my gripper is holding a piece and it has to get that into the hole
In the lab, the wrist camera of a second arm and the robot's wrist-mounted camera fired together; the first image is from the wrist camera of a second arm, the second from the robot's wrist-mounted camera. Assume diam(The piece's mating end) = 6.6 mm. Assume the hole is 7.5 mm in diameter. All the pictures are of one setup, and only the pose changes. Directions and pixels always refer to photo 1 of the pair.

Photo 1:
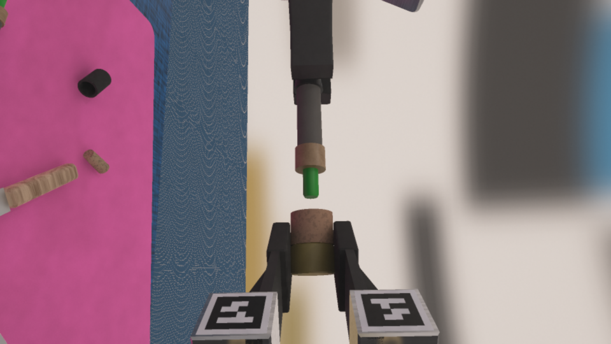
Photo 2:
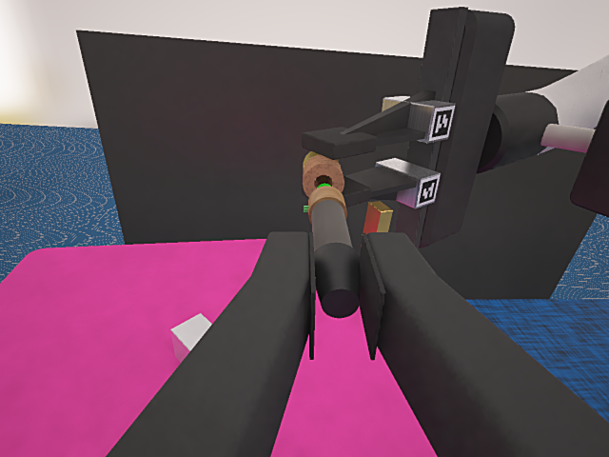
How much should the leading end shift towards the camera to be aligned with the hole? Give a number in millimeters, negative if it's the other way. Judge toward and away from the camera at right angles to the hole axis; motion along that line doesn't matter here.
0.0

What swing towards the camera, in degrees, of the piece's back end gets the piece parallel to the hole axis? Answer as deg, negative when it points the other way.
0

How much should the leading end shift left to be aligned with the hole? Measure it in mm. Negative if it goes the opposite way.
0.0
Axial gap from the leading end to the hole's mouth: 6.9 mm

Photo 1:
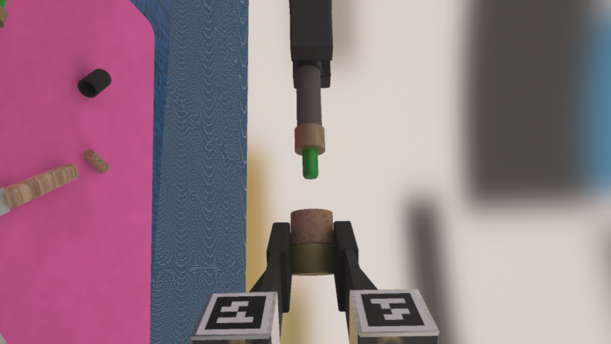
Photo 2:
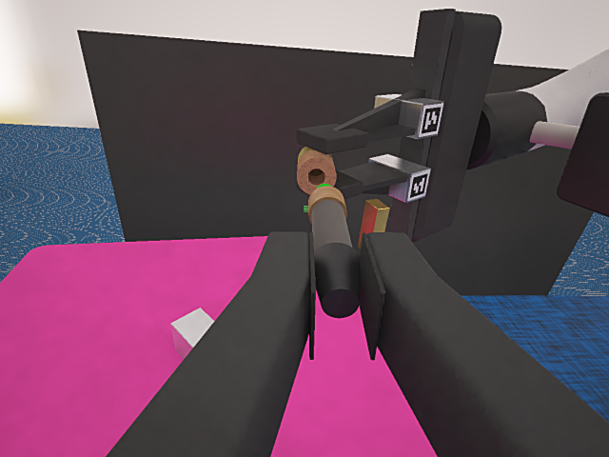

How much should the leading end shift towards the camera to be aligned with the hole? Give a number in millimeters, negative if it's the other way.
-2.6

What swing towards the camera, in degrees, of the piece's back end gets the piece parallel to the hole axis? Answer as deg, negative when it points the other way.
0
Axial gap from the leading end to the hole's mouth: 14.6 mm

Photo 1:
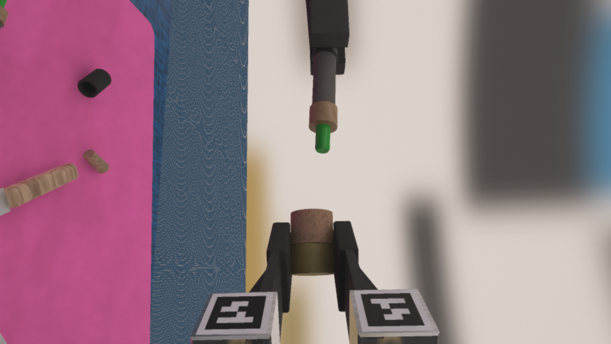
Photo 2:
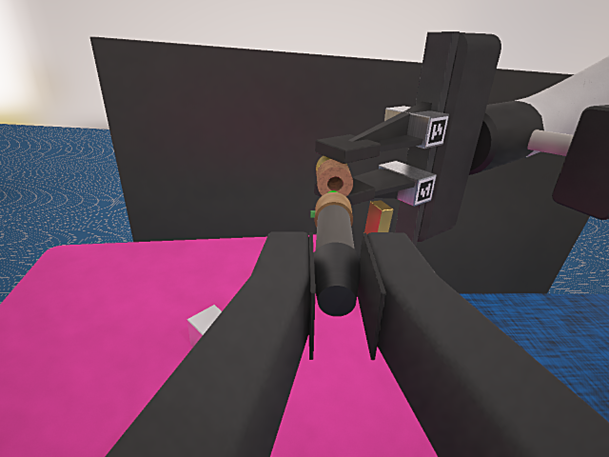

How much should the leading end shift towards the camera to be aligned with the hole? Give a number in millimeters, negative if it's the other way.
+3.7

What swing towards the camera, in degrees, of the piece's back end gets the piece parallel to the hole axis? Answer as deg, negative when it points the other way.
+4

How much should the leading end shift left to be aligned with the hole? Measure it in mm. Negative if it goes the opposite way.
+5.4
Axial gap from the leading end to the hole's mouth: 28.9 mm

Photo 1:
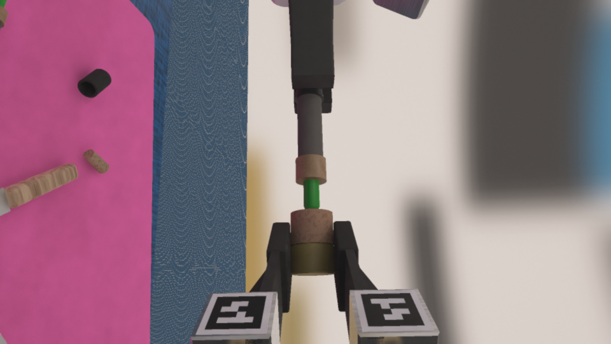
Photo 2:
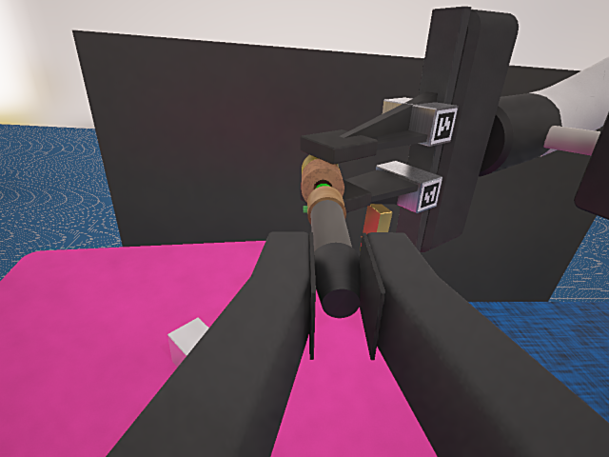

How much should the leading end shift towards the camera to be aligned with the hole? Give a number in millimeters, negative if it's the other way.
0.0

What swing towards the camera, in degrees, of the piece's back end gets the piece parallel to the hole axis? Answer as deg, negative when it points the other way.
0

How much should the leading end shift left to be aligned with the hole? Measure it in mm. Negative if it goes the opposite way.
+0.2
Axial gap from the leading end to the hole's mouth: 1.8 mm

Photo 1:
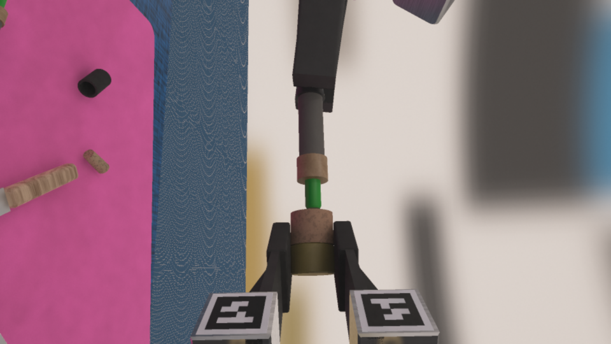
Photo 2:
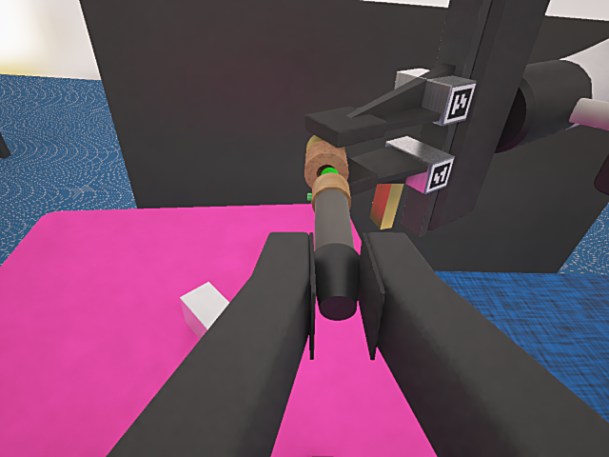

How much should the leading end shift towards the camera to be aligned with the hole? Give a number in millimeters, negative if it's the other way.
-1.2

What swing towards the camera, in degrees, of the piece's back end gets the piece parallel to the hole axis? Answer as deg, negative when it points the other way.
0

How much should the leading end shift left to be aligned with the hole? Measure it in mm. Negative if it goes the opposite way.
+0.8
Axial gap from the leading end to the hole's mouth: 1.7 mm

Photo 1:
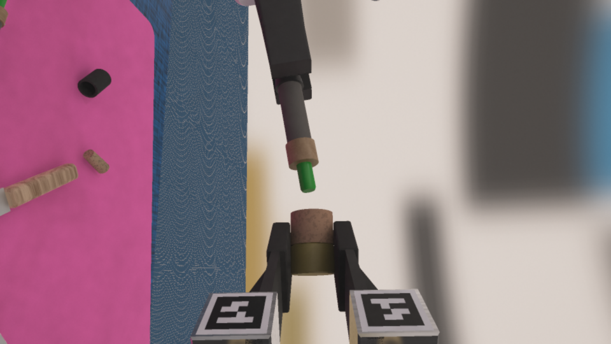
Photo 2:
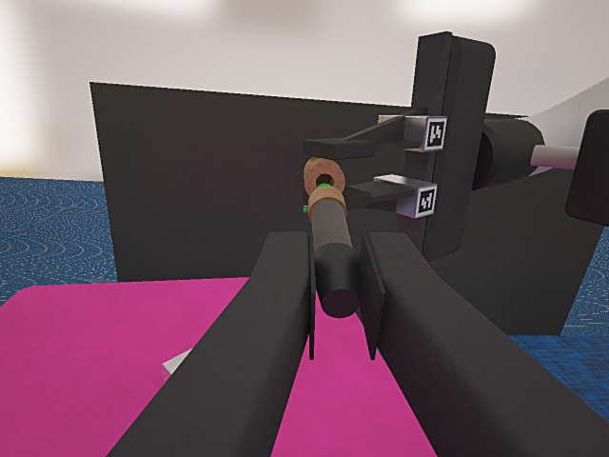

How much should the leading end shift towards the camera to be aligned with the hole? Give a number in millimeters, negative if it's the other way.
+0.8

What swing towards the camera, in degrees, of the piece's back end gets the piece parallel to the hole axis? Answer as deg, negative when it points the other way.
+1

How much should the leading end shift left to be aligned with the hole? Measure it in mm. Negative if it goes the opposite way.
-0.9
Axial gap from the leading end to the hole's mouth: 9.9 mm
